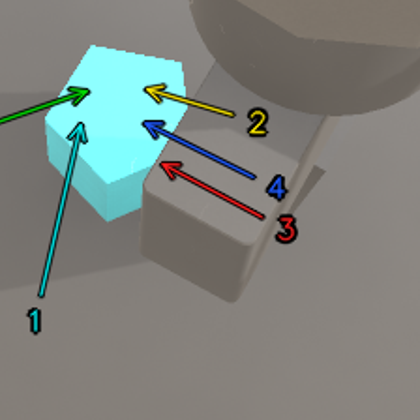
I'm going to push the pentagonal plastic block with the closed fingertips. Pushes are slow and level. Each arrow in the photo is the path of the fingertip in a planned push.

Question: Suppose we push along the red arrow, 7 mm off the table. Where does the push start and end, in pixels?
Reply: From (262, 217) to (163, 164)

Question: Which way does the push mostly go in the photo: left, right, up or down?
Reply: left

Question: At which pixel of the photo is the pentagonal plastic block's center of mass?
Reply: (122, 132)

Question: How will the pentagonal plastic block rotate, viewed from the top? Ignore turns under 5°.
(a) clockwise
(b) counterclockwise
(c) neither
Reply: c
